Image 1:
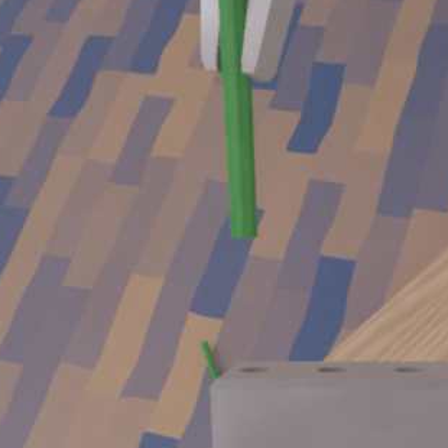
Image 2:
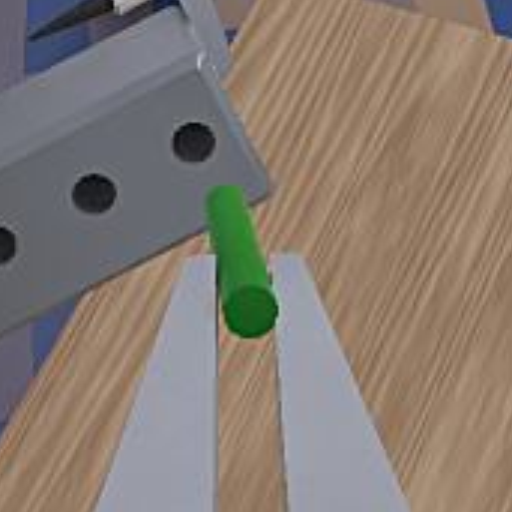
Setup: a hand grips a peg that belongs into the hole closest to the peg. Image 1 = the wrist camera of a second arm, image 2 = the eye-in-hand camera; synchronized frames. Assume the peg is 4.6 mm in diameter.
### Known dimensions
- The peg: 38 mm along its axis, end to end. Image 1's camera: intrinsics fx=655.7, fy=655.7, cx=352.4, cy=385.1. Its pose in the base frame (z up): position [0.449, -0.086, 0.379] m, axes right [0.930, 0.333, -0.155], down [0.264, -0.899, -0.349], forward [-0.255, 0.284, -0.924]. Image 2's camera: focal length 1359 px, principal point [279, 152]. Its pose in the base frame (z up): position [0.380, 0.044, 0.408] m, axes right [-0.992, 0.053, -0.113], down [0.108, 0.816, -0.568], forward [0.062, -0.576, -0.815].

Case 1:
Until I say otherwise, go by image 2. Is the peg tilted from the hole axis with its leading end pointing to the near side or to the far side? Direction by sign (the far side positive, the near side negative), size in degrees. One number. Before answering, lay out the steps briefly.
Leading end at [225, 204]
30 mm back along its center line: [244, 284]
If it were straight, that would be at [279, 339]
The difference has a component of 60.0 px to the near side
At about 9.89 px/mm, that's 60.0 / 9.89 = 6.1 mm
Its tail end leans asin(6.1 / 30) = 12° that way, so its leading end points to the far side
So: 12
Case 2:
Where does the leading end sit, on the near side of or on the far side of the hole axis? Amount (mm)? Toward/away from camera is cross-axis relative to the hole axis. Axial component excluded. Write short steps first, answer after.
Image 2: leading end at [225, 204], hole at [193, 143]
Image 1: leading end at [244, 235], hole at [255, 369]
Let g be the gap along the axis, d the offset away from image 2's camera, and s the offset to the right in image 2
s ≈ 0.8 mm
In image 2 it looks 7.5 mm out along the axis: 0.38 g + 0.92 d - 0.01 s = 7.5
In image 1 it looks 23.3 mm out along the axis: 0.99 g + 0.16 d + 0.04 s = 23.3
Solving: g = 23.8 mm, d = -1.7 mm
So: 1.7 mm to the near side
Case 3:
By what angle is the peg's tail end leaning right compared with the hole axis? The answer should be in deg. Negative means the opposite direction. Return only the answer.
-2
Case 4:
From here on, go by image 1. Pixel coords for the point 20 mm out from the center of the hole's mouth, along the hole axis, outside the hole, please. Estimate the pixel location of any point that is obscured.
[252, 258]
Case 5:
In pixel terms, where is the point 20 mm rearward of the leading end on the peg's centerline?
[238, 111]
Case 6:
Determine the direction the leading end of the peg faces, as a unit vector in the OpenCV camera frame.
[-0.01, 0.92, 0.38]
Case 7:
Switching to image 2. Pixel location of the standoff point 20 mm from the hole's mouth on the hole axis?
[218, 206]
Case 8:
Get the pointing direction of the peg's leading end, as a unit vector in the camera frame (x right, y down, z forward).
[-0.09, -0.19, 0.98]
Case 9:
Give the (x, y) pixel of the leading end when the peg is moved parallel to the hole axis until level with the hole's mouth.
[194, 129]
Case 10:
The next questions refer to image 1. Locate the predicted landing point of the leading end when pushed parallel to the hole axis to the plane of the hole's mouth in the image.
[248, 371]
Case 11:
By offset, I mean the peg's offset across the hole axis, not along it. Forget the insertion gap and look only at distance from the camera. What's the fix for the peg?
Move it away from the camera.
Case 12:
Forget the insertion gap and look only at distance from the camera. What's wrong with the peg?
Too close to the camera.
